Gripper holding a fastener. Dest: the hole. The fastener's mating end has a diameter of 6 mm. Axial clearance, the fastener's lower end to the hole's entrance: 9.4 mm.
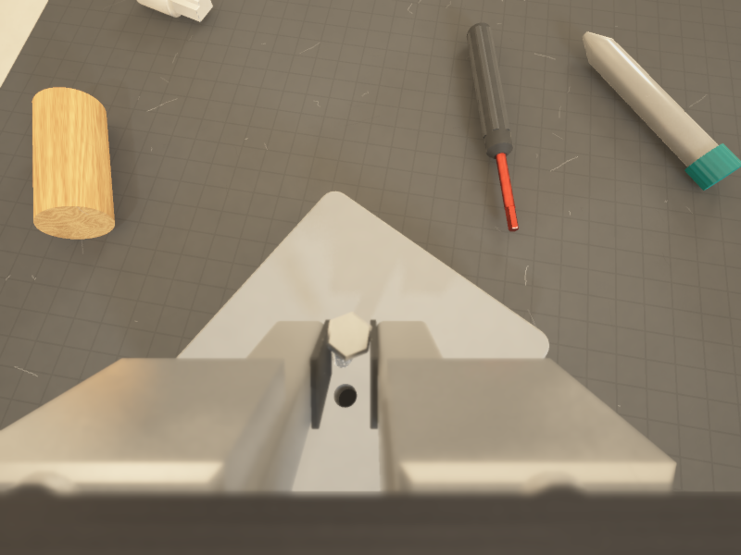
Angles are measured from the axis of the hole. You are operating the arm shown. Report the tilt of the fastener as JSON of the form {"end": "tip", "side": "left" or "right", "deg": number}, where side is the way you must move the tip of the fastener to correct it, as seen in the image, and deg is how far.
{"end": "tip", "side": "right", "deg": 6}
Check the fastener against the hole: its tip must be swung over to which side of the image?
Right
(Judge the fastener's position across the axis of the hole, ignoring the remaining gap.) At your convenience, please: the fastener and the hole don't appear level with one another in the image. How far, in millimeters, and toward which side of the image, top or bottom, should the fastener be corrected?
Toward the bottom, 10 mm
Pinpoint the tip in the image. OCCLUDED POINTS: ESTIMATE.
(342, 358)
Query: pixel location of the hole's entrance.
(345, 395)
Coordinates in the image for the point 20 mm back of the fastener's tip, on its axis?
(345, 347)
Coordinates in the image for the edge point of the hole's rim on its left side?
(333, 395)
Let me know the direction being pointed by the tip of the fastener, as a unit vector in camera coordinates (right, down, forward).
[-0.10, 0.31, 0.94]
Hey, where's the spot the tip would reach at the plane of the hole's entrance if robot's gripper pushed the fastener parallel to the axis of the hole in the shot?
(344, 362)
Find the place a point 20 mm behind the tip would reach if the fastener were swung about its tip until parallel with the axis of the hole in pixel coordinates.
(337, 346)
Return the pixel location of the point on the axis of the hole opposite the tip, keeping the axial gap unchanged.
(343, 393)
